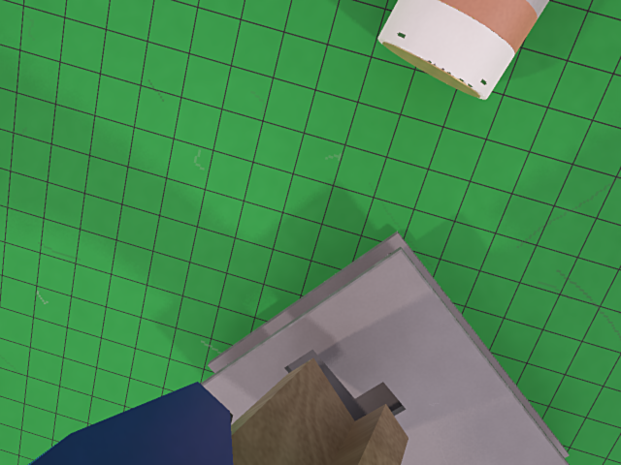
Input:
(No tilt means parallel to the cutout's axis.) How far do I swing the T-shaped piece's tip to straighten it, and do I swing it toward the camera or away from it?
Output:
12°, toward the camera
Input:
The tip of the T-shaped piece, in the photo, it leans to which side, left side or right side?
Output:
right
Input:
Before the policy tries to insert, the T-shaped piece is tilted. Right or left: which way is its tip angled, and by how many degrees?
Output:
Right, 14 degrees
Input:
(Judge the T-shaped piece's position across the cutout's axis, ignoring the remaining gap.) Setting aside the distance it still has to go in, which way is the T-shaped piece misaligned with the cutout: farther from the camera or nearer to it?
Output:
Nearer
